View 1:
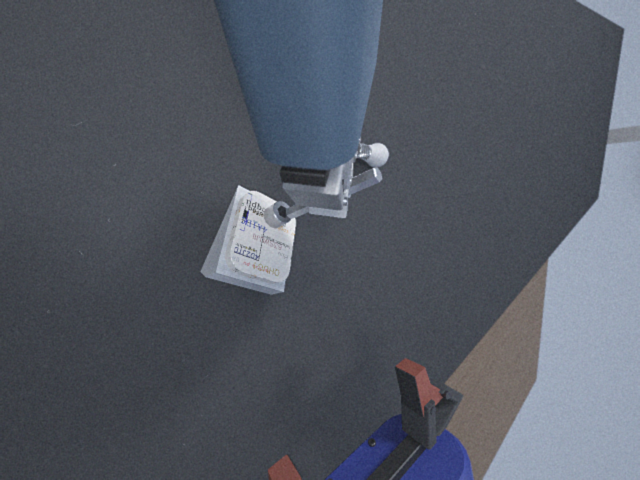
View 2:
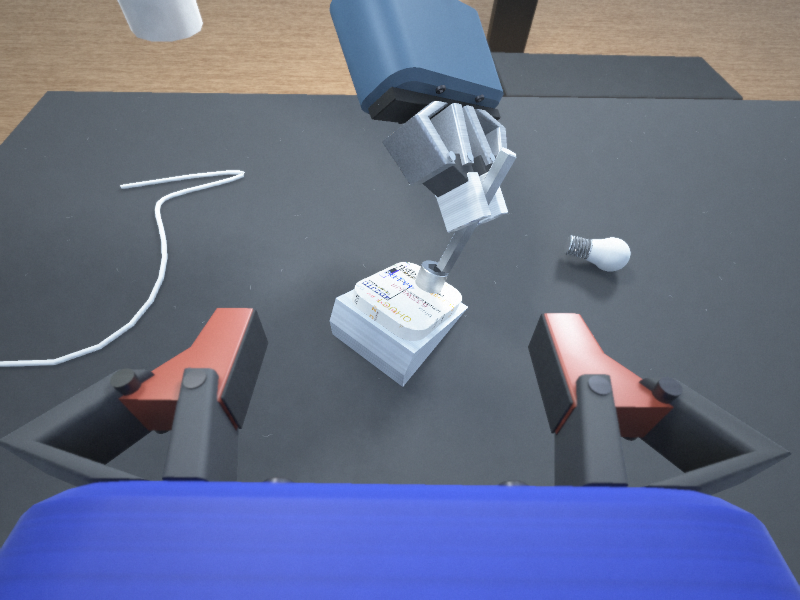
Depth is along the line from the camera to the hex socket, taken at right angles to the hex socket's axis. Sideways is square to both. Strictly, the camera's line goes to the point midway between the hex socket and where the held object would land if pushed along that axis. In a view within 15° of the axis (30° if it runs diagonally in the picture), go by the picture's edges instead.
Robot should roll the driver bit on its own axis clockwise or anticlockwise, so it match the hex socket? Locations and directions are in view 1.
anticlockwise
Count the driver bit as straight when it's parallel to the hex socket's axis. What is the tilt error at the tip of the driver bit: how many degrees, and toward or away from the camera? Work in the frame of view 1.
4° toward the camera
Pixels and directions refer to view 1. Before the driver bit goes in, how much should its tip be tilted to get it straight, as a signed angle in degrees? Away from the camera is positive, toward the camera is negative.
+4°
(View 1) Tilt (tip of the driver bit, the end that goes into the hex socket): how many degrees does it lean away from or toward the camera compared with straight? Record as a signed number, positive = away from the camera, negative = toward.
-4°
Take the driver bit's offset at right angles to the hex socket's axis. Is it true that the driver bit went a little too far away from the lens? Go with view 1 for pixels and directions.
Yes
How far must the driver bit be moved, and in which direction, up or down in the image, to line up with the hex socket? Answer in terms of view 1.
3.3 mm up
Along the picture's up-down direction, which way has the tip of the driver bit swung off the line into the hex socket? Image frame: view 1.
Upward
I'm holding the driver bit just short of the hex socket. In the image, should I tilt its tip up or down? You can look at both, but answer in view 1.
Down
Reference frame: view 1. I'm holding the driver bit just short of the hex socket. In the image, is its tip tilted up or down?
Up
